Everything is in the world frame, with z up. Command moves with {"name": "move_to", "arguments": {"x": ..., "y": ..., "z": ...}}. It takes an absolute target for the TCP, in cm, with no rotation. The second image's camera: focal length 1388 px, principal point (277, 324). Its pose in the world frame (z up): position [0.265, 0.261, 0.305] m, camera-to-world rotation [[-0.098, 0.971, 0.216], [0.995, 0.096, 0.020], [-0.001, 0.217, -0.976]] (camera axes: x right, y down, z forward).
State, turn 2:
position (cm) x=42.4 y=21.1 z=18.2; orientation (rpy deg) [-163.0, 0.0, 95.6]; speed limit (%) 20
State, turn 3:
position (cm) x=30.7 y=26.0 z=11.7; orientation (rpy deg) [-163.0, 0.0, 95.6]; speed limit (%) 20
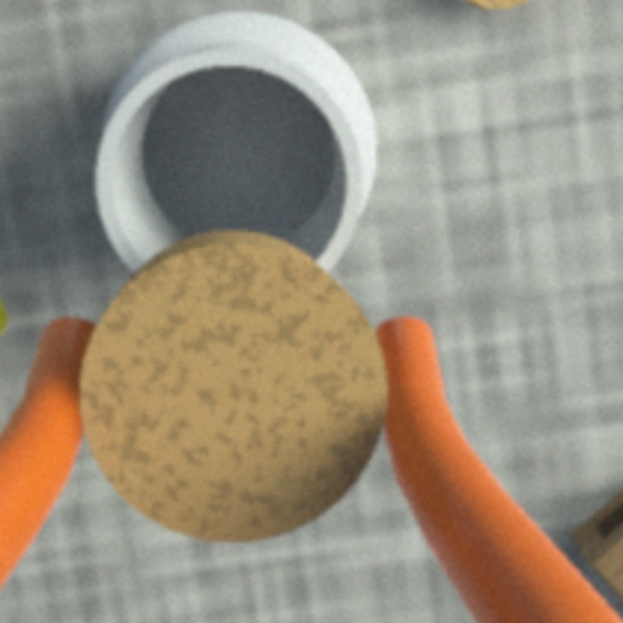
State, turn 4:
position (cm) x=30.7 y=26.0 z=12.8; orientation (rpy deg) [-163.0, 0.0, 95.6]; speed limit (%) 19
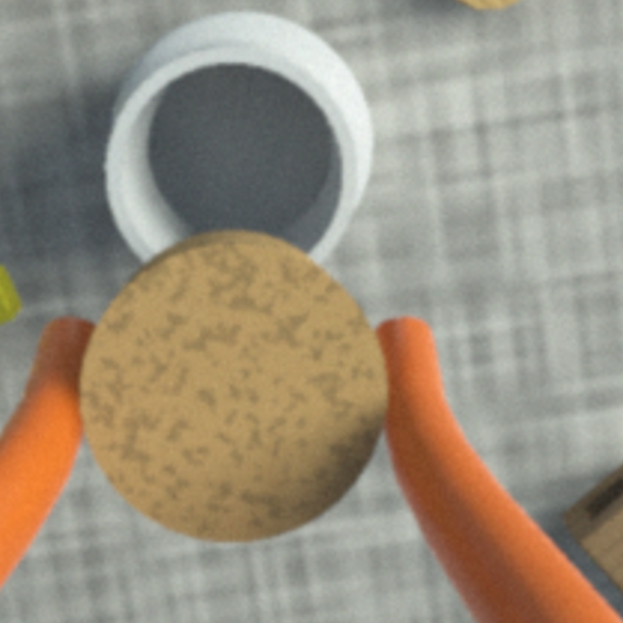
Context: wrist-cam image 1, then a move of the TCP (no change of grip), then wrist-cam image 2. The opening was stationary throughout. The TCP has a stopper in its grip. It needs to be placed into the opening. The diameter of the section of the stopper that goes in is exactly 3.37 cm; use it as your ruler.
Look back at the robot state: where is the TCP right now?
x=30.7 y=26.0 z=12.8

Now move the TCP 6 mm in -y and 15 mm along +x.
{"name": "move_to", "arguments": {"x": 32.2, "y": 25.4, "z": 12.8}}

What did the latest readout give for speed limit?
19%
